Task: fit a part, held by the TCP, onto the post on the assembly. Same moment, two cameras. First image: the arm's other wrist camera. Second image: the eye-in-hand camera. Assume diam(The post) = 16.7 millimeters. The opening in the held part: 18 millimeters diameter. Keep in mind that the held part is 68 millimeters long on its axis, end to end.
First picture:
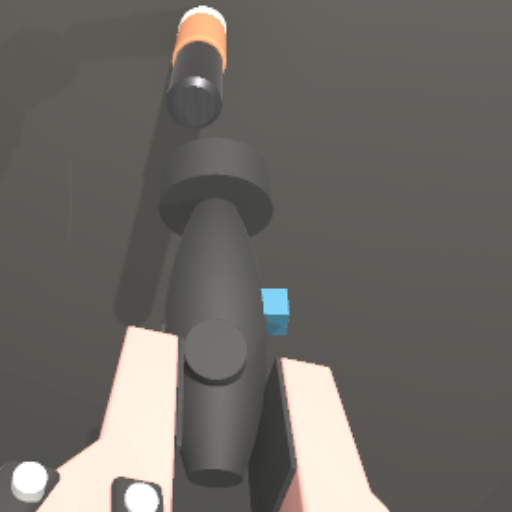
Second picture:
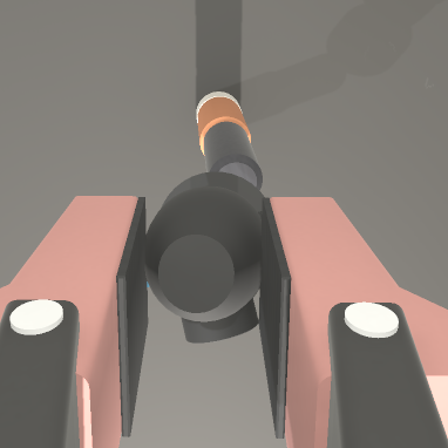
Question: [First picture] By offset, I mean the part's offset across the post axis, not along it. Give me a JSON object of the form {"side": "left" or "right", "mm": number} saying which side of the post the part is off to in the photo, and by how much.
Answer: {"side": "right", "mm": 7}
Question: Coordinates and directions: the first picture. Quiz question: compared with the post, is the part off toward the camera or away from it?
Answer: Away from it
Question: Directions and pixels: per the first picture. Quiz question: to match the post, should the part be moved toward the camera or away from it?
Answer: Toward it
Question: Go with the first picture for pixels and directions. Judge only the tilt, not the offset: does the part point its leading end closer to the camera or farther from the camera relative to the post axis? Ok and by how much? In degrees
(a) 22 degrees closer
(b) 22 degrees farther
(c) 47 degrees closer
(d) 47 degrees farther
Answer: a
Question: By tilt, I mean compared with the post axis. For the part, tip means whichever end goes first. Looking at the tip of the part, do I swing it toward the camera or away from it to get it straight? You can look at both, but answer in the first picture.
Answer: Away
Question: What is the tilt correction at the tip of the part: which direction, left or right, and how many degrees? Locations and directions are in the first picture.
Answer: Right, 2°
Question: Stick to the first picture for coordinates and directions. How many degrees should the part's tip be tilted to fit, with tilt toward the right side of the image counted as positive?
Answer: 2°
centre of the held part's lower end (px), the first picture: [215, 174]
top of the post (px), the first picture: [193, 106]
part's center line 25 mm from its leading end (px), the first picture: [215, 262]
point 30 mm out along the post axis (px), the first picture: [188, 151]
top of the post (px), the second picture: [235, 182]
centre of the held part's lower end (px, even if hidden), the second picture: [217, 228]
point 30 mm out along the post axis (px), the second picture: [247, 227]
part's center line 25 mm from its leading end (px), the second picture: [212, 238]
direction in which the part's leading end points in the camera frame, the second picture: [0.08, 0.13, 0.99]
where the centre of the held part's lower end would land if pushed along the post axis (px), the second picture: [210, 176]
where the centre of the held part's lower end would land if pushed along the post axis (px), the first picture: [217, 118]
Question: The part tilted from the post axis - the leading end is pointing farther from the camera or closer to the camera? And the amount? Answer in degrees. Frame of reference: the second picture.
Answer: 22 degrees farther
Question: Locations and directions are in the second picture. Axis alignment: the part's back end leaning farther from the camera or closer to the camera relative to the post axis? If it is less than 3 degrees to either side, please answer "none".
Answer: closer
